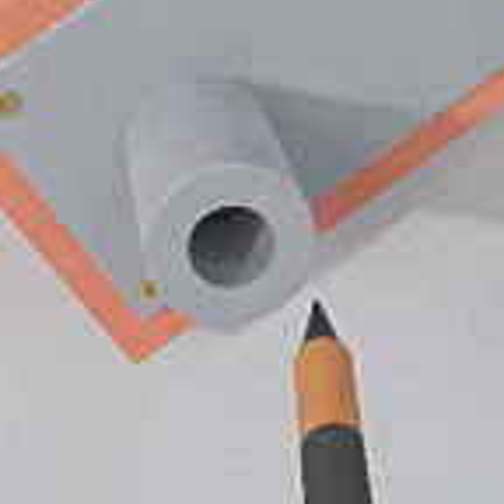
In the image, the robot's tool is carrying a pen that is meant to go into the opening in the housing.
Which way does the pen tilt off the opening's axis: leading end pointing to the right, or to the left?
Right

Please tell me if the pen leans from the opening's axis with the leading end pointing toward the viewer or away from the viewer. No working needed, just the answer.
Toward

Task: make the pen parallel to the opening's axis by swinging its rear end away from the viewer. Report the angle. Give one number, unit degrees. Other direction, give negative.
-5

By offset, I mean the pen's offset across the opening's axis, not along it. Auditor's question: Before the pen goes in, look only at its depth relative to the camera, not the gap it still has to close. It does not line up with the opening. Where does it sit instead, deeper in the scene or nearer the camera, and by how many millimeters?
Deeper in the scene, 10 mm

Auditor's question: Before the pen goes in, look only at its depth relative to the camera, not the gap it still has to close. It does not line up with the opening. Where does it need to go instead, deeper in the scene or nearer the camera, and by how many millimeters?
Nearer the camera, 10 mm
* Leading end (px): (316, 302)
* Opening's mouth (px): (231, 247)
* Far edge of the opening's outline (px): (245, 284)
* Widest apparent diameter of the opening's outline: 89 px
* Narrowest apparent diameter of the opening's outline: 81 px
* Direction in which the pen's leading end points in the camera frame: [-0.11, -0.40, 0.91]
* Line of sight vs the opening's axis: 24 degrees
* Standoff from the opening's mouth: 6 mm
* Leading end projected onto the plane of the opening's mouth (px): (308, 284)
